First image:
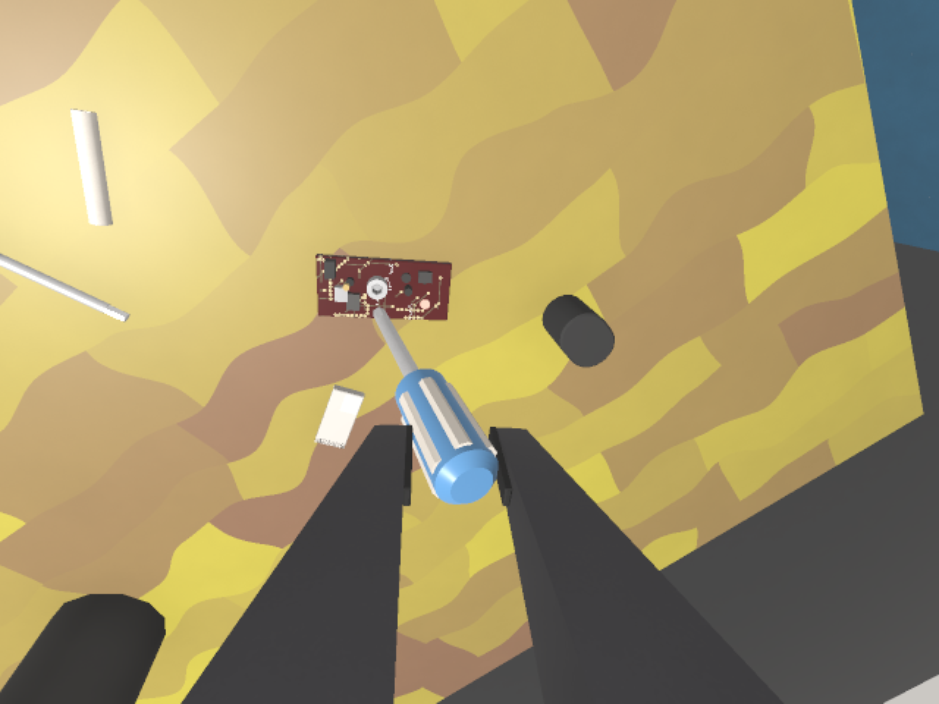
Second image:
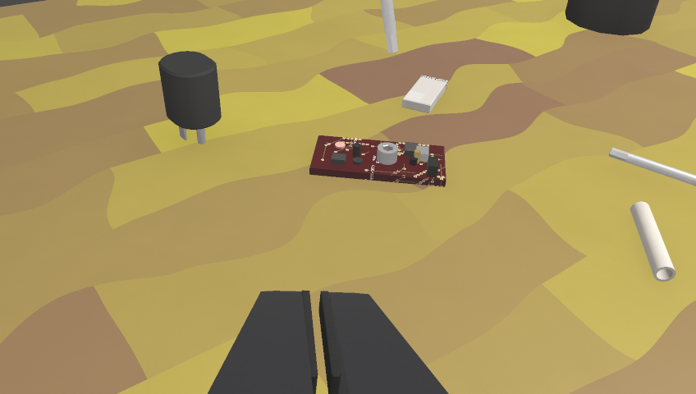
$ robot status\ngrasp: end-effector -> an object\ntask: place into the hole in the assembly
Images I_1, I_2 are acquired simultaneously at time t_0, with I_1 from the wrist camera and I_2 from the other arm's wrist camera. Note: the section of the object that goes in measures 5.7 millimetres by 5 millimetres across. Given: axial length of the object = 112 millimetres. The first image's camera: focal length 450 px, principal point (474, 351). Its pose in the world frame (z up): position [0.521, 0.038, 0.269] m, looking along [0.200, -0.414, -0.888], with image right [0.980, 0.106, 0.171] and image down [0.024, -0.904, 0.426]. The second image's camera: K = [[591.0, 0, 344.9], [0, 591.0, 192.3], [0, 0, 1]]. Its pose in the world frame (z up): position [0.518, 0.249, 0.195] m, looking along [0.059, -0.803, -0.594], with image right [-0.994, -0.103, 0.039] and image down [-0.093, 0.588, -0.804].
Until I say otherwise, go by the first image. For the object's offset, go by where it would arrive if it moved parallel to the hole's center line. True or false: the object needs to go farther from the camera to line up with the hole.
True
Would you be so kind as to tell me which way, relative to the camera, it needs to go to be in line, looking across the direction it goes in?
Away from the camera
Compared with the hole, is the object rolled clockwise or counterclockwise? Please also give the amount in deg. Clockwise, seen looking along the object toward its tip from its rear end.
Unclear from this view: probably between 20° clockwise and 16° counterclockwise. A closer look or another angle would help.
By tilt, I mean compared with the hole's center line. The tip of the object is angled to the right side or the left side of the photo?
It is angled to the left side.
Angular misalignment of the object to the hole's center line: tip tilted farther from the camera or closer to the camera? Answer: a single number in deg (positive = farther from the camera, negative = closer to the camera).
-1
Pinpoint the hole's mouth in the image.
(377, 289)
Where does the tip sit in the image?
(378, 312)
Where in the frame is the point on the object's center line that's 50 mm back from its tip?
(407, 365)
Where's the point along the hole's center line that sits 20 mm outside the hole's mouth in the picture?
(376, 301)
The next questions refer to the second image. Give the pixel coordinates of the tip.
(393, 51)
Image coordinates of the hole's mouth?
(387, 147)
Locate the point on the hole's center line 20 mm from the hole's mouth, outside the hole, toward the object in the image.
(390, 117)
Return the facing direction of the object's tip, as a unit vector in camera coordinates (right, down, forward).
[0.17, 0.82, 0.55]
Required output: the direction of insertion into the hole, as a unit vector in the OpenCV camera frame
[-0.04, 0.80, 0.59]
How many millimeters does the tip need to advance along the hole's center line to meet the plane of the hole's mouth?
62.7 mm
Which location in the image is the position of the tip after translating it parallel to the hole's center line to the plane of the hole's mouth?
(383, 156)
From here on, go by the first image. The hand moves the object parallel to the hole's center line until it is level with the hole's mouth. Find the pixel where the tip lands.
(380, 274)
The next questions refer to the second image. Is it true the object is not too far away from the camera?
Yes
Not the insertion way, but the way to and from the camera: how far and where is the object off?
9.3 mm too close to the camera
